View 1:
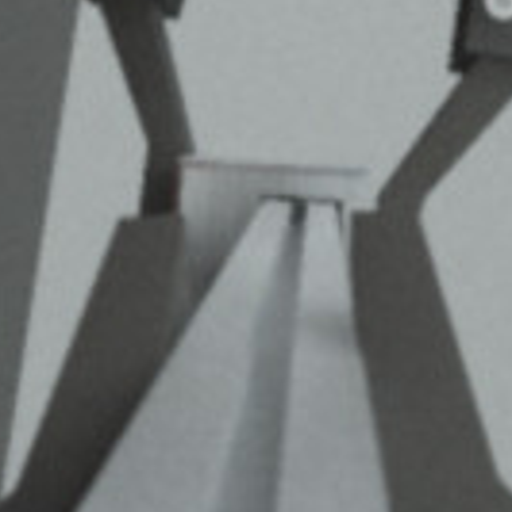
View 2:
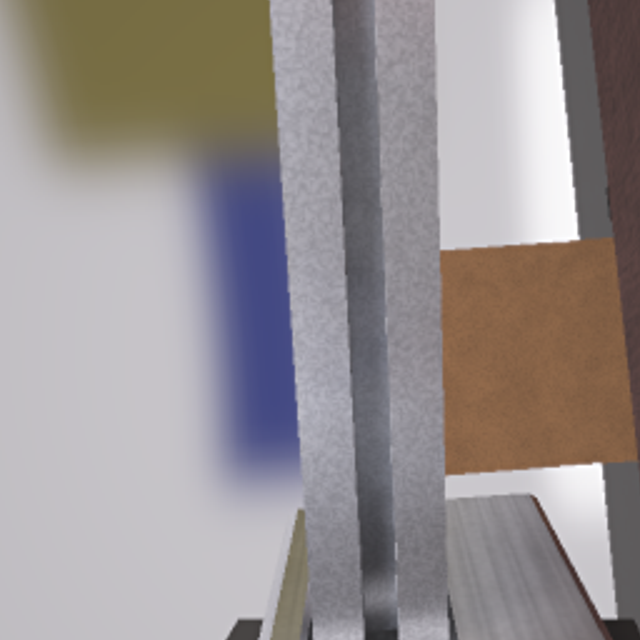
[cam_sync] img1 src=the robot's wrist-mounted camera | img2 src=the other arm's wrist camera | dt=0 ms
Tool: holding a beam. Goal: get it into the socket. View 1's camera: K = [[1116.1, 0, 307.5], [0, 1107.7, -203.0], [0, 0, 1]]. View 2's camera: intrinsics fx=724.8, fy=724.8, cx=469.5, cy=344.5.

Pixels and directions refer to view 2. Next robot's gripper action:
It's lined up and straight, so slide it straight in.
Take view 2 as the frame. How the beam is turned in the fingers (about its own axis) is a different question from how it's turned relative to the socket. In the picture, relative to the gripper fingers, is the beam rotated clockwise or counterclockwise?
It's rotated clockwise.
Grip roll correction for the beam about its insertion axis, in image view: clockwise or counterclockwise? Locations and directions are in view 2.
counterclockwise
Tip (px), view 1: [297, 239]
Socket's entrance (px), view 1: [299, 241]
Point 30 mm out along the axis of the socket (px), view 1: [295, 270]
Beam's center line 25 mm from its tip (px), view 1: [293, 262]
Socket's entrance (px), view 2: [378, 614]
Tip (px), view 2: [381, 614]
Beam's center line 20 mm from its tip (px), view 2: [370, 377]
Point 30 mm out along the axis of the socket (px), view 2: [361, 246]
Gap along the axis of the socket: 0 mm
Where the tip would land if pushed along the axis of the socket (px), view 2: [381, 615]
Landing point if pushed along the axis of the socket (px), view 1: [297, 239]
